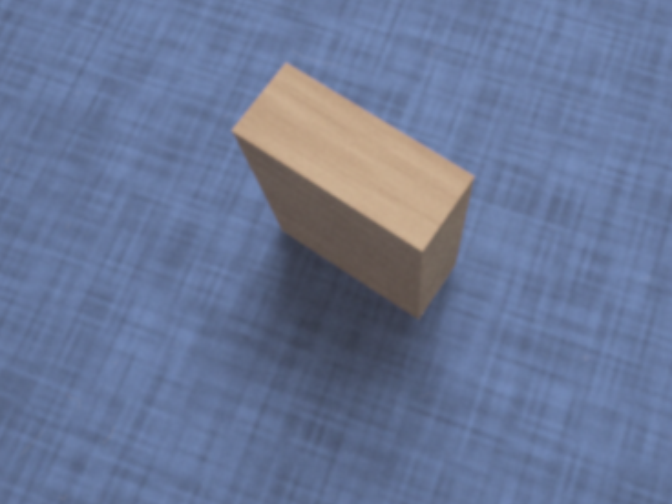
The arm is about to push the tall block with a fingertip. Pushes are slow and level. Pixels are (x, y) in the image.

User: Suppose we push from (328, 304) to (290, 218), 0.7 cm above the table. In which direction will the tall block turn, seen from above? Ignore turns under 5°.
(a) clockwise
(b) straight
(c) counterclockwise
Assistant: a
